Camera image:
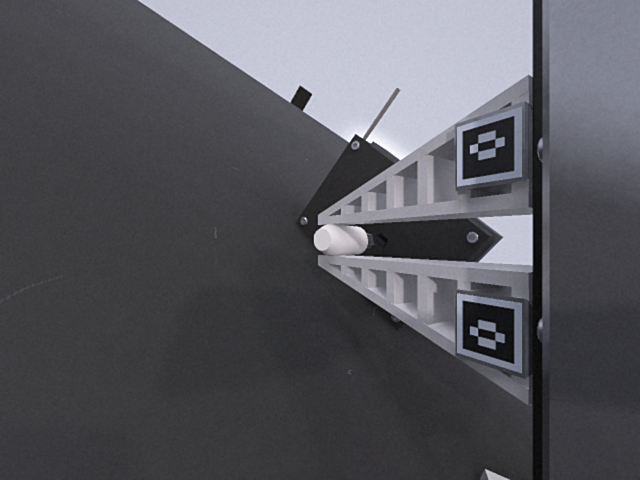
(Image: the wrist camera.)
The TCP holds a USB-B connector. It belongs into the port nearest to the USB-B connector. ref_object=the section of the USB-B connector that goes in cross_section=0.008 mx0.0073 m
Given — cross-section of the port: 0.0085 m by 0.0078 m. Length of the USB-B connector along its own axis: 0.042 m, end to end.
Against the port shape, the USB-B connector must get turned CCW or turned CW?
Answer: CCW
